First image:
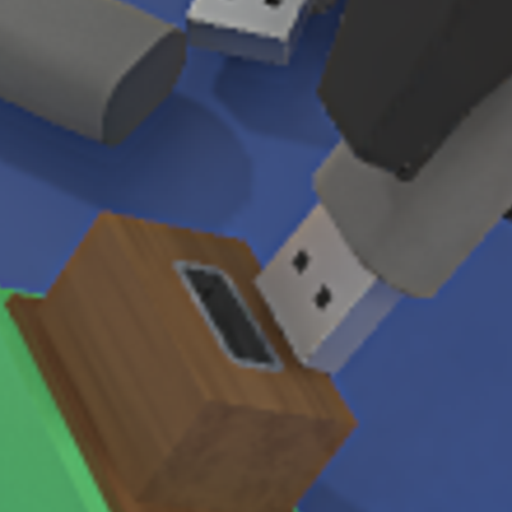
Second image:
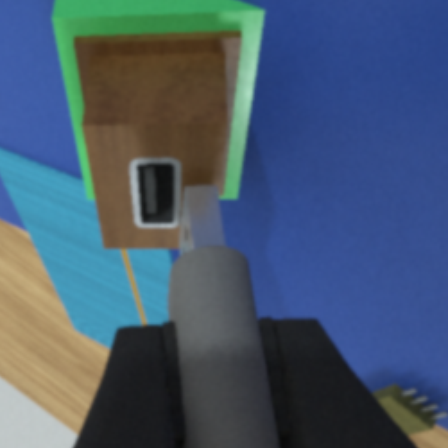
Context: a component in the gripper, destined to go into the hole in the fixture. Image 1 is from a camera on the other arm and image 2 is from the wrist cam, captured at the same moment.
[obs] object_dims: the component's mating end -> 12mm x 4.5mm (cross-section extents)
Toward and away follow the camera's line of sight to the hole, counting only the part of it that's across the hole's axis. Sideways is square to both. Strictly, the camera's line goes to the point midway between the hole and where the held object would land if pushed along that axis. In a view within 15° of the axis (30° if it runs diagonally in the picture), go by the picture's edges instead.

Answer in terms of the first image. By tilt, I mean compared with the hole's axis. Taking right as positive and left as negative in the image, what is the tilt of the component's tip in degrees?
-4°
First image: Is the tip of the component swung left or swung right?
It's swung left.
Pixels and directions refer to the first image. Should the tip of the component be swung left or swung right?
It should be swung right.
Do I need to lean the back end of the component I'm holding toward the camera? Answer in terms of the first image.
Yes.
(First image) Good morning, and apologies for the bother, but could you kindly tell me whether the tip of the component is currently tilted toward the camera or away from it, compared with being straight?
Toward
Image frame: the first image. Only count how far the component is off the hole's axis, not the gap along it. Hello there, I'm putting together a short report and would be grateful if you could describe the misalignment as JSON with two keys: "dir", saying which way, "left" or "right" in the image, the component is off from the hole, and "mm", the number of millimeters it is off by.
{"dir": "right", "mm": 5.6}
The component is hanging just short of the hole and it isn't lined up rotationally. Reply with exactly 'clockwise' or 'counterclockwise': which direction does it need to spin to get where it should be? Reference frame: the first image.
counterclockwise
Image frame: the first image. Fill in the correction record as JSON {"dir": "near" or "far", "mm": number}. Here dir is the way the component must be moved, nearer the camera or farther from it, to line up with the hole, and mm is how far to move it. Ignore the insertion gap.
{"dir": "near", "mm": 2.8}
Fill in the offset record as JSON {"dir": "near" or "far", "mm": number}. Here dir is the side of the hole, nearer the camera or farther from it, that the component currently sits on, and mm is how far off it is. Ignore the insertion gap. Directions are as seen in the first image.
{"dir": "far", "mm": 2.8}
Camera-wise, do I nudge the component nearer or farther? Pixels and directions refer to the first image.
nearer
